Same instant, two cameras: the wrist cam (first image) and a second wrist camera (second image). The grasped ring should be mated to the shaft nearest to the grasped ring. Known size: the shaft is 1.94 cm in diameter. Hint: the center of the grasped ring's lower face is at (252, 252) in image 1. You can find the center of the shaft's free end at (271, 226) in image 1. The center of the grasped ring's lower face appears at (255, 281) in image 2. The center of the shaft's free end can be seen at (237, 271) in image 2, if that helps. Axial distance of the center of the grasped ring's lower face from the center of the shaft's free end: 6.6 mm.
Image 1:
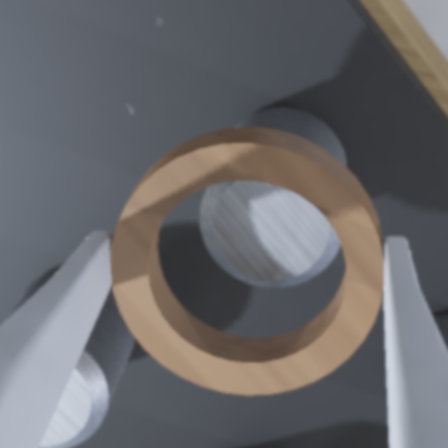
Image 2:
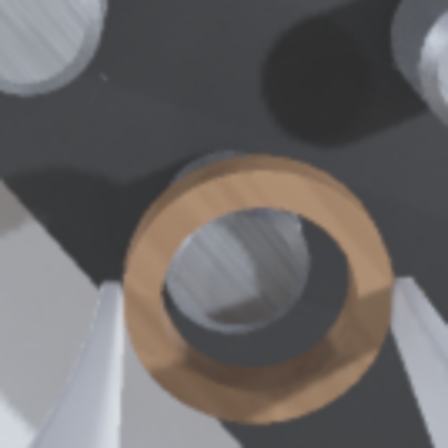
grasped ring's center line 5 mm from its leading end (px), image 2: (258, 295)
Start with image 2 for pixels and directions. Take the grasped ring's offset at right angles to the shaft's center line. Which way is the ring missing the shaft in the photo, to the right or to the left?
It's missing it to the right.
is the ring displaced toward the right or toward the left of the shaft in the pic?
toward the right
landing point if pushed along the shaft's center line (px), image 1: (257, 234)
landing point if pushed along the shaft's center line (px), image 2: (251, 263)
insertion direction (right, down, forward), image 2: [0.01, -0.29, 0.96]
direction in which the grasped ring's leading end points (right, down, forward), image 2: [0.00, -0.28, 0.96]
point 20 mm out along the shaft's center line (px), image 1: (258, 288)
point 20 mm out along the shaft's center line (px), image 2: (247, 331)
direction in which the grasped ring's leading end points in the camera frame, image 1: [0.01, -0.39, 0.92]
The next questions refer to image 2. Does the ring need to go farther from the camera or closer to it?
Farther from the camera, by 0.8 mm.
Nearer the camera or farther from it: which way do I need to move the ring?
Farther from it.
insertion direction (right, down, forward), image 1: [0.00, -0.39, 0.92]
